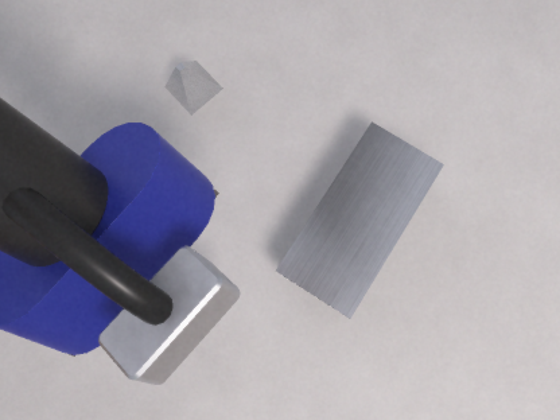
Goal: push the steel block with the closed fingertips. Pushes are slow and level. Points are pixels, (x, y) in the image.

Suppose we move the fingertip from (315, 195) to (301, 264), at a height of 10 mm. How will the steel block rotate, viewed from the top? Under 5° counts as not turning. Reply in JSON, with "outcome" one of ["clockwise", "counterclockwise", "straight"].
{"outcome": "counterclockwise"}

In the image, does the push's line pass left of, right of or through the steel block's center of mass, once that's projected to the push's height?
Left of it

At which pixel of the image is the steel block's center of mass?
(360, 222)
